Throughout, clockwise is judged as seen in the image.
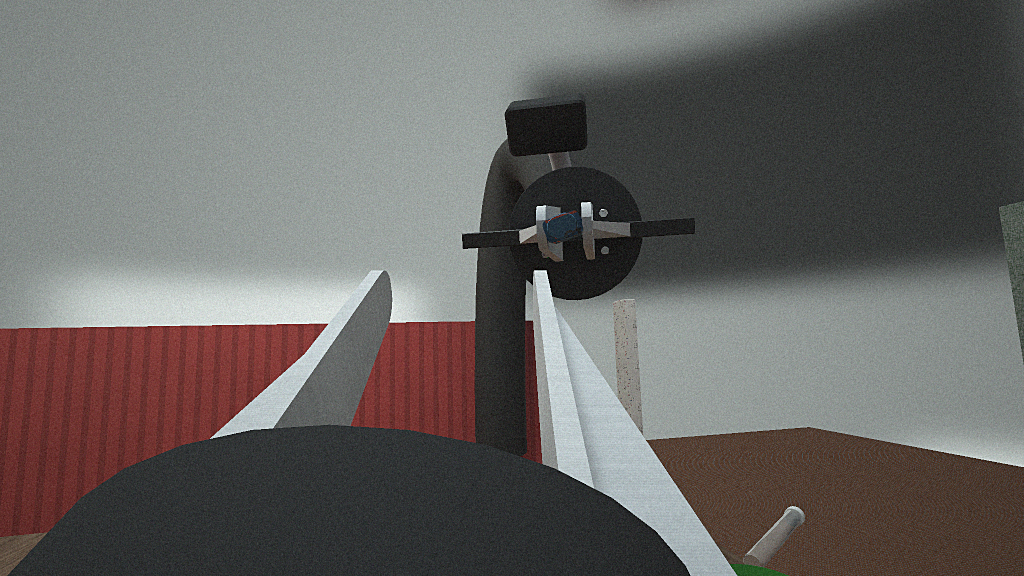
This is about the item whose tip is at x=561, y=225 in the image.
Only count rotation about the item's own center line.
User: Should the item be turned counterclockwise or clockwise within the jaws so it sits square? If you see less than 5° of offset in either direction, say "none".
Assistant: clockwise
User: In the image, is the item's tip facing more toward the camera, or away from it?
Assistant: toward
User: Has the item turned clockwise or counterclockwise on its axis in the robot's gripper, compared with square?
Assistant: counterclockwise
